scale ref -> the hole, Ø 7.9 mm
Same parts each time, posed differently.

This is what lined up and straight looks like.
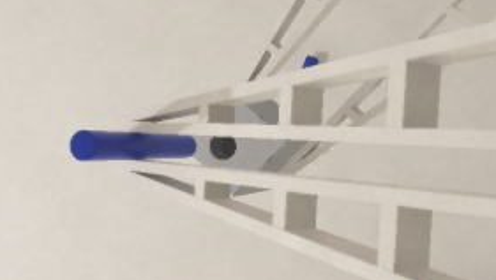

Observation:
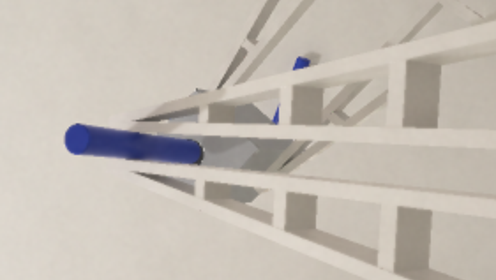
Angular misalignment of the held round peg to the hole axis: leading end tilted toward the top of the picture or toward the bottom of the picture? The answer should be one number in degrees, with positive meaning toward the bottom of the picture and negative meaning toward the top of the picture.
2
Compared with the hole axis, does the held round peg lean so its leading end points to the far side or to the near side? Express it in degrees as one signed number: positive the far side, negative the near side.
-2
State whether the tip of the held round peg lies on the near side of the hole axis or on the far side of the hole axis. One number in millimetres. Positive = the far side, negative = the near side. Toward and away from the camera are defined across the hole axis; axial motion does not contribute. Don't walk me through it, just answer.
-1.2
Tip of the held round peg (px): x=189, y=151

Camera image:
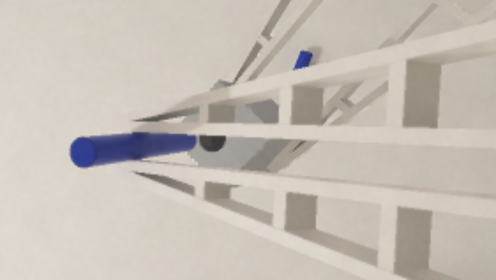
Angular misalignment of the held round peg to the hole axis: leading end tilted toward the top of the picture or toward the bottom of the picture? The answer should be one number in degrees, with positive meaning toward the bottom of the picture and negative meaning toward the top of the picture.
-3
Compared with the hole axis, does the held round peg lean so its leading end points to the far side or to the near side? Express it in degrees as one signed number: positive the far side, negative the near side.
0
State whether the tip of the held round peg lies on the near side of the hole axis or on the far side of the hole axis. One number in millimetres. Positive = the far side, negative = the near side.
-2.2
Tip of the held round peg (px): x=185, y=139

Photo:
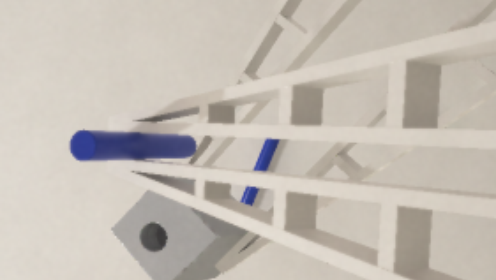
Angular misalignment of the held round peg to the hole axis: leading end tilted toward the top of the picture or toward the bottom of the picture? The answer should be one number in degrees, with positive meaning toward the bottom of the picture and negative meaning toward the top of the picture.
-4
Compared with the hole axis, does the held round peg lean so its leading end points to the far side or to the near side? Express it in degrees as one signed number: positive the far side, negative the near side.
0
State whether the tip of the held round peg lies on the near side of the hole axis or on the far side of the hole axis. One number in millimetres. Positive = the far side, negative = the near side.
-11.9
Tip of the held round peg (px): x=185, y=146

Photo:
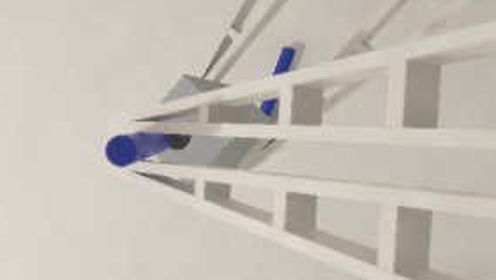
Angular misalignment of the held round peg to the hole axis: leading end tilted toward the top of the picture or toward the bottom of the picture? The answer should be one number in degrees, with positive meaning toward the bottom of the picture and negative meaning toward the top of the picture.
-2
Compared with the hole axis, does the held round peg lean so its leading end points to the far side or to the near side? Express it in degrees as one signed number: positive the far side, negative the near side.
16
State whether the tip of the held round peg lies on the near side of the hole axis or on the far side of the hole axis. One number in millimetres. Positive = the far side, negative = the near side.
0.6
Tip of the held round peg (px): x=158, y=141

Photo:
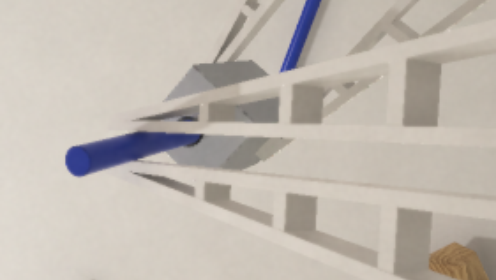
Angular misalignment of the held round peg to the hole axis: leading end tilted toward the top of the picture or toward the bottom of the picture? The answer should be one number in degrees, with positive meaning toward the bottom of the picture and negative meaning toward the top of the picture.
0
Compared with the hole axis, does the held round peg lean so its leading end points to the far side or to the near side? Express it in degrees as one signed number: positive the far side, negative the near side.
0
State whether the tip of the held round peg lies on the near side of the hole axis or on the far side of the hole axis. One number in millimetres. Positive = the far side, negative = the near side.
-0.6
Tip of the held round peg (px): x=189, y=131
